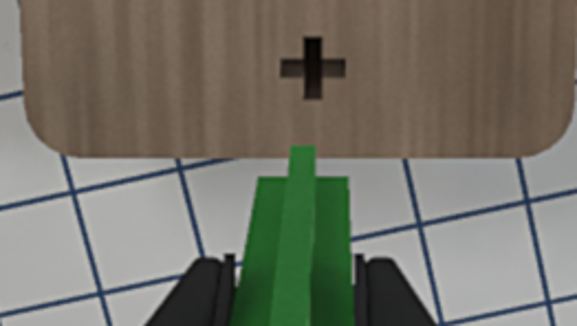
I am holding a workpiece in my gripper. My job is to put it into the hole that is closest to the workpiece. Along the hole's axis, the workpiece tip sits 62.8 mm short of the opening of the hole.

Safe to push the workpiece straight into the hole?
Yes. It's lined up and straight, so push it straight in.
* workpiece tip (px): (303, 187)
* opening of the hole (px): (312, 68)
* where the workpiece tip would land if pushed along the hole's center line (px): (312, 68)
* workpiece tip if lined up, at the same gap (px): (303, 187)
